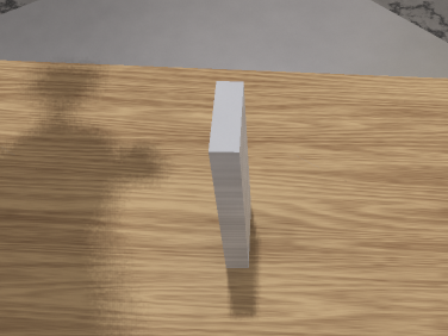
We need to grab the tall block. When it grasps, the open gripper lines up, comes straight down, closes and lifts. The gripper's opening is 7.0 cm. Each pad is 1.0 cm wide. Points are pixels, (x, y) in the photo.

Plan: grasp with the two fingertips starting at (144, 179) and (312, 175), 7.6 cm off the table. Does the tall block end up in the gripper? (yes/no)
yes
